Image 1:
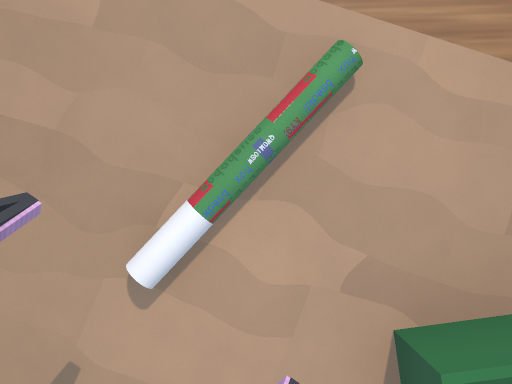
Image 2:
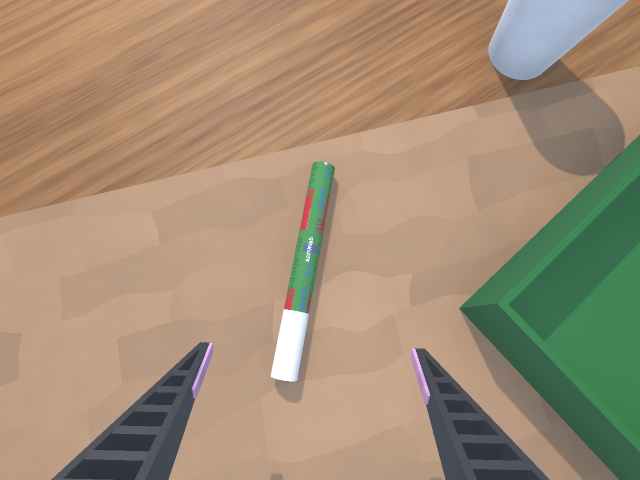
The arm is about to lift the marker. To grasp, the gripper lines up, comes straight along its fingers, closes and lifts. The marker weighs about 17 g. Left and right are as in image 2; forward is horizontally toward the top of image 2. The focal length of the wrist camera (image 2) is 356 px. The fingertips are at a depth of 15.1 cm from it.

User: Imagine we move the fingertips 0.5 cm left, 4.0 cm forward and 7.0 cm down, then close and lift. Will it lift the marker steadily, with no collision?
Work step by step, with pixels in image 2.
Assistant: Open fingertips: (239, 275) and (370, 279)
Their height above the table: 0.8 cm
Way in: clear.
The fingers overlap it by 1.3 cm from their tips.
Width at the pads: 1.6 cm
Once gripped, the pads press on it about 10° from head-on.
Weight: about 17 g
Center of mass: (304, 265)
The pads can hold that.
Answer: Yes

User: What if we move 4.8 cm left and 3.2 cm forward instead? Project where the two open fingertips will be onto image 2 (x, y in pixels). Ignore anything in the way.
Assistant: (110, 271) and (300, 277)

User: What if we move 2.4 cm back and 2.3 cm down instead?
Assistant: (223, 396) and (401, 401)

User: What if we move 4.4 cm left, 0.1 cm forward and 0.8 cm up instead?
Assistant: (96, 345) and (307, 351)
